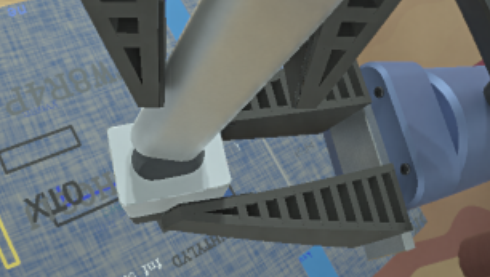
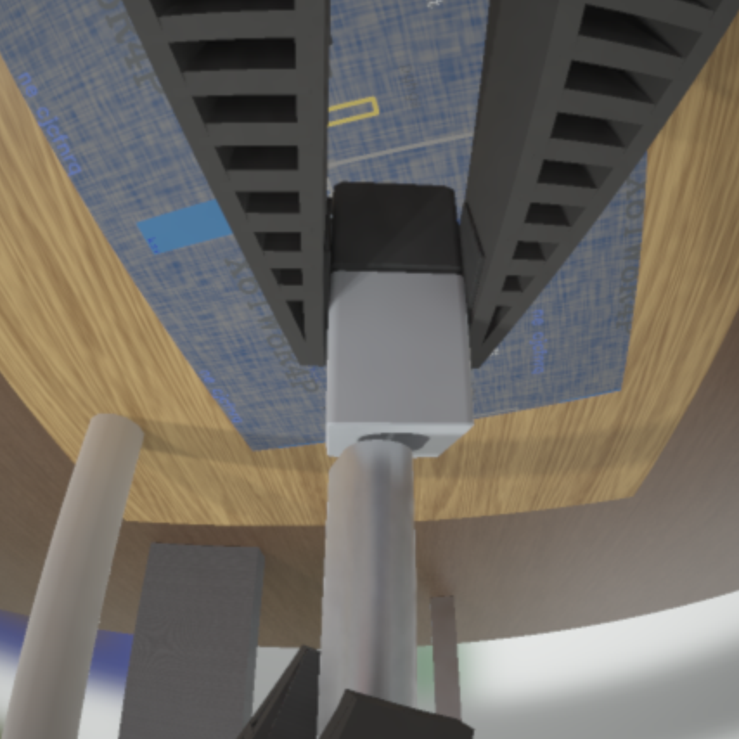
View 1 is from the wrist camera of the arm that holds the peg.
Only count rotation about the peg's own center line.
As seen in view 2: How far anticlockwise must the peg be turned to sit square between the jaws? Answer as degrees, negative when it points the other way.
2
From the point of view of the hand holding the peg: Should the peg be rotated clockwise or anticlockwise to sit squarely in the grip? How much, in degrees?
2 deg anticlockwise
